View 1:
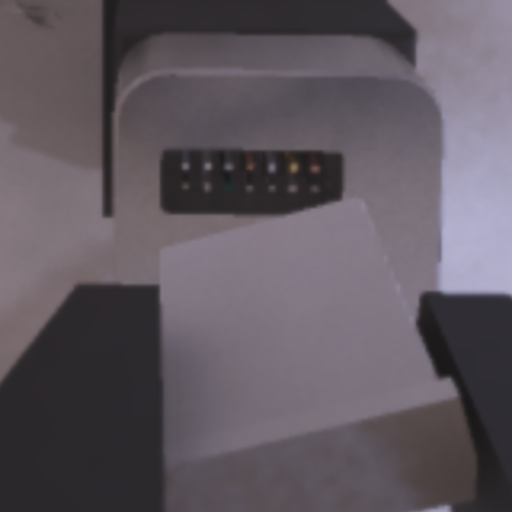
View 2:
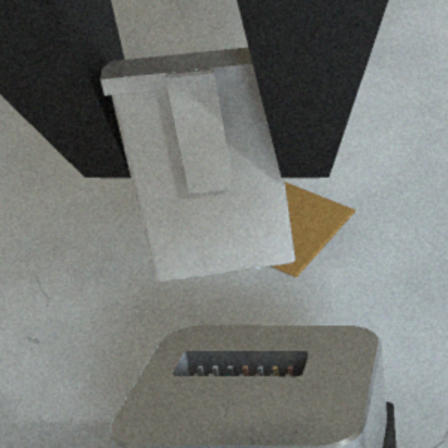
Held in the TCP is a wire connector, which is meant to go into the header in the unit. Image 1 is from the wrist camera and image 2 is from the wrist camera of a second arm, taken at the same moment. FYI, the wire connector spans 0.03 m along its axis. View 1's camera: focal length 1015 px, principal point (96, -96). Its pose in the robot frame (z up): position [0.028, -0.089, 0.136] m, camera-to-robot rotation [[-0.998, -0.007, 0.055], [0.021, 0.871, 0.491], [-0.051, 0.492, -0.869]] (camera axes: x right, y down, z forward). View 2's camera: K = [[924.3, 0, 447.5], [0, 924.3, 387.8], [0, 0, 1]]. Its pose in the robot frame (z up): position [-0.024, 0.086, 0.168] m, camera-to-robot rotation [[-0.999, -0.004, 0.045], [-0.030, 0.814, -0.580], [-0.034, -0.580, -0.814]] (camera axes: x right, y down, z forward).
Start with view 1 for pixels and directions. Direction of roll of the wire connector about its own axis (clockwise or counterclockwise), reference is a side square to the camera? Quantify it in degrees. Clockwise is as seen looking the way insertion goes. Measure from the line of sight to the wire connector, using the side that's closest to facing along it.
5° counterclockwise
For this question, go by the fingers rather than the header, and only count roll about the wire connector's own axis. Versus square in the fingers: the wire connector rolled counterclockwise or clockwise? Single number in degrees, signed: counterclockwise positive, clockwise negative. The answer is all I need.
18
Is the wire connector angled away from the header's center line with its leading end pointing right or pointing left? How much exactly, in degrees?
1° right
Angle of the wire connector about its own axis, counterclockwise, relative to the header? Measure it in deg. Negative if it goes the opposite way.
18
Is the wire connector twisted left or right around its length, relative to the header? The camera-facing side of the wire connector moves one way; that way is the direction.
left
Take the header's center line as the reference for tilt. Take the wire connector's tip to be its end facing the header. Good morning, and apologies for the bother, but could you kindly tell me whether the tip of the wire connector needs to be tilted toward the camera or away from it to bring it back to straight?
Away
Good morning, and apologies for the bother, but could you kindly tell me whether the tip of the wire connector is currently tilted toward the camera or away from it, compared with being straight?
Toward
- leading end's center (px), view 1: (268, 255)
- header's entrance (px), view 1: (251, 182)
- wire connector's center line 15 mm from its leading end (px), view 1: (288, 349)
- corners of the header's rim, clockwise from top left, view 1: (160, 147), (344, 151), (342, 217), (160, 213)
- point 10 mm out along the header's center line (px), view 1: (260, 221)
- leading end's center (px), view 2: (225, 262)
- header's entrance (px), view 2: (241, 363)
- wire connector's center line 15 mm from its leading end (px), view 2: (207, 168)
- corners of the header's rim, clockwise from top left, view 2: (185, 350), (310, 351), (301, 376), (171, 376)
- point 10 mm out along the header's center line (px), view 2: (232, 308)
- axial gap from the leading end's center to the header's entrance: 17.9 mm
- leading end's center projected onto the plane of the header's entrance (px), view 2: (242, 362)
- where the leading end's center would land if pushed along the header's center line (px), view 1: (251, 181)
